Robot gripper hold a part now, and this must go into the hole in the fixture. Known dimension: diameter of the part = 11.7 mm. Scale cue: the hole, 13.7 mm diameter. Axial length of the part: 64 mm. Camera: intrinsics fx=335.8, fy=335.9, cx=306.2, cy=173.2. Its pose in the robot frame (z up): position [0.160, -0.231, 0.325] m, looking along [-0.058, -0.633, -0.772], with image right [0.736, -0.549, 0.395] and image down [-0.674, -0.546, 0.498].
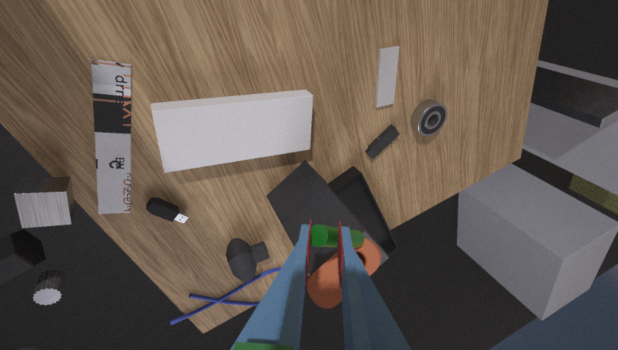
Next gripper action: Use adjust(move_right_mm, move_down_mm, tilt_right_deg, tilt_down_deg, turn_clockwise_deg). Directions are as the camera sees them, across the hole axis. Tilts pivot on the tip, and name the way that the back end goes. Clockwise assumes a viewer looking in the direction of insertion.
adjust(-1.9, 15.7, 12, 1, 0)
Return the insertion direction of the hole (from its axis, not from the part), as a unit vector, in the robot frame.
[0.00, -0.84, -0.54]
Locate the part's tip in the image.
[356, 238]
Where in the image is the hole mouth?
[355, 261]
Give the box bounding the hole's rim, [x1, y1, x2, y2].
[346, 251, 365, 271]
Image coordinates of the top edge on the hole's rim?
[355, 251]
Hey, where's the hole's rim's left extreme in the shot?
[346, 261]
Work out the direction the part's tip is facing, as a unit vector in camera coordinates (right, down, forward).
[0.45, 0.20, 0.87]
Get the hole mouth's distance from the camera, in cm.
25.0 cm
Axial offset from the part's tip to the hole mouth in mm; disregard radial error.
Hard to tell when looking along the axis: roughly 0 to 23 mm. A side view would help.
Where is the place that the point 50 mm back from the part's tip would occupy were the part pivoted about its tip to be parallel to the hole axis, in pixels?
[346, 238]
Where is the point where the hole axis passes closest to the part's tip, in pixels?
[354, 262]
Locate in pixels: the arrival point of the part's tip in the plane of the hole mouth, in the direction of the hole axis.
[357, 238]
